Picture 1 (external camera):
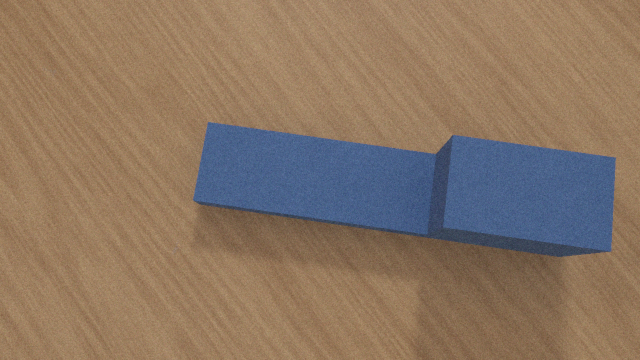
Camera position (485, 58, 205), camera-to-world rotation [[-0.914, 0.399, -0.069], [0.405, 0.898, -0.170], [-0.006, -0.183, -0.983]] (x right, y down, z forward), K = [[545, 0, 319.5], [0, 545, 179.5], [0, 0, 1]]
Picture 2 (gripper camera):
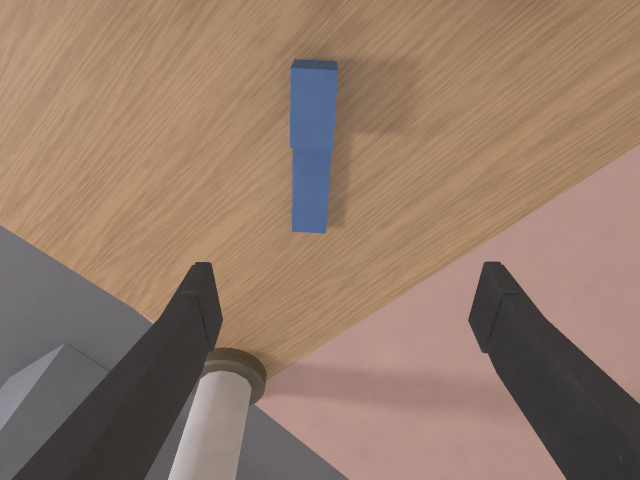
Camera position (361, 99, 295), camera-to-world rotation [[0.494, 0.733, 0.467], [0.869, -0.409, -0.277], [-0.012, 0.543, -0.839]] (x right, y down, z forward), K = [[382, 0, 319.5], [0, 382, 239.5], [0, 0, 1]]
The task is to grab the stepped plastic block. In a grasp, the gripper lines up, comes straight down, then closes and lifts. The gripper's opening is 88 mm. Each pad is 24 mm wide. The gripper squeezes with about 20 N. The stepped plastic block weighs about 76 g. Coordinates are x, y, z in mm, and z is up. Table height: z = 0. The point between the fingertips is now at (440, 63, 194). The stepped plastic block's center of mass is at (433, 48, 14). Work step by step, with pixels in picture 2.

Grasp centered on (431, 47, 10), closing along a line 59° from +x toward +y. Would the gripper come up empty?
Open fingertips: (251, 127) and (369, 131)
Their height above the table: 10 mm
Way in: clear.
The fingers overlap it by 27 mm from their tips.
Width at the pads: 29 mm
Once gripped, the pads press on it head-on.
Weight: about 76 g
Center of mass: (312, 133), 2 mm horizontally from the middle of where it's gripped
The pads can hold that.
Answer: No.
